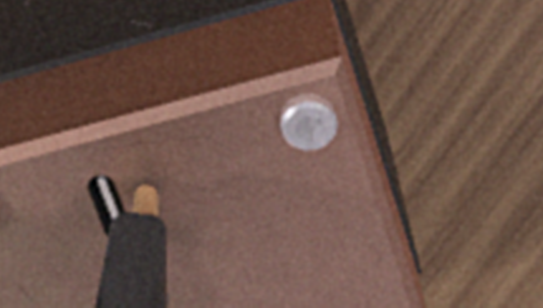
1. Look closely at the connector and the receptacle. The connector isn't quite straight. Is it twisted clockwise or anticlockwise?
clockwise
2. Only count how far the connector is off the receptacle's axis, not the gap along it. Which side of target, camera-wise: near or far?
Near.
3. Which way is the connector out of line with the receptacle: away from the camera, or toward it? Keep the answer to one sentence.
It is out of line toward the camera.
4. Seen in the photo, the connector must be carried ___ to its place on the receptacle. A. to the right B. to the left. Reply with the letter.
B
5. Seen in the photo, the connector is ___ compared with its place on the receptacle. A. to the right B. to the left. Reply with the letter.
A
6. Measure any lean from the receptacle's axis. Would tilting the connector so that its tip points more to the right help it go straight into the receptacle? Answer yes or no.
no
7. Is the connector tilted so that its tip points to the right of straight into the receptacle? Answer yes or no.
yes
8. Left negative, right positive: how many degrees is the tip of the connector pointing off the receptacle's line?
3°
